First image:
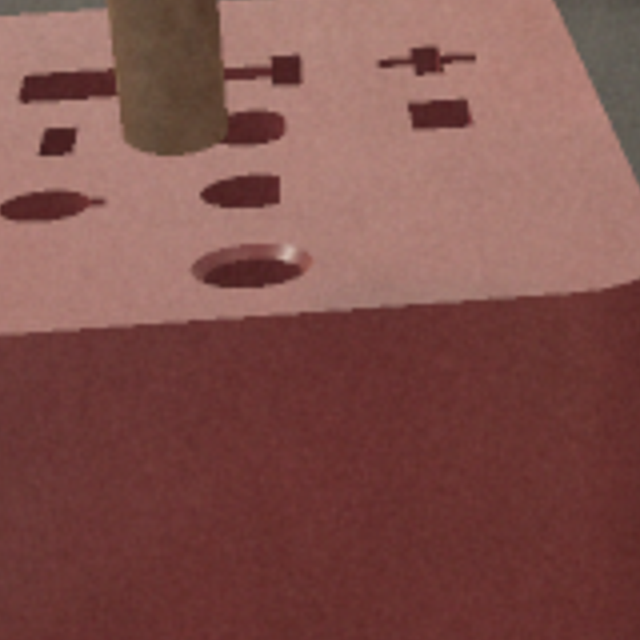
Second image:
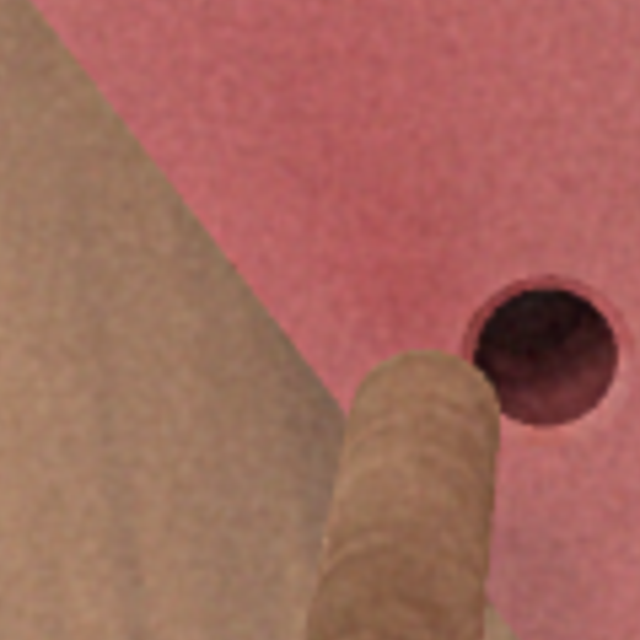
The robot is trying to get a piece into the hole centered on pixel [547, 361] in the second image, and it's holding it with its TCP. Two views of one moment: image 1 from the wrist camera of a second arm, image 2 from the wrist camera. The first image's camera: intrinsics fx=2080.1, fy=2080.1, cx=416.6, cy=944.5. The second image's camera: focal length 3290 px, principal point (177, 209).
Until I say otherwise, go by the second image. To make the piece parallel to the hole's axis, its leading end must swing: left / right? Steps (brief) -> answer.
Leading end at (425, 420)
20 mm back along its center line: (401, 584)
If it were straight, that would be at (446, 540)
The difference has a component of 44.2 px left
At about 22.49 px/mm, that's 44.2 / 22.49 = 2.0 mm
Its rear end leans asin(2.0 / 20) = 6° that way, so its leading end points right
Answer: left
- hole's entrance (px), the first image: (252, 265)
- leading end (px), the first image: (175, 131)
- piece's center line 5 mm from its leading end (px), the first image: (168, 61)
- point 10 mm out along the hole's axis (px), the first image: (238, 133)
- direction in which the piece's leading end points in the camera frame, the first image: [0.01, 0.69, 0.72]
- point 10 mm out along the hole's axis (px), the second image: (563, 411)
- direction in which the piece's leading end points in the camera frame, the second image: [0.12, -0.31, 0.94]
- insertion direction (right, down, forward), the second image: [0.03, -0.21, 0.98]
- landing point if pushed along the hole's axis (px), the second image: (415, 359)
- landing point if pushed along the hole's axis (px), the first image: (194, 296)
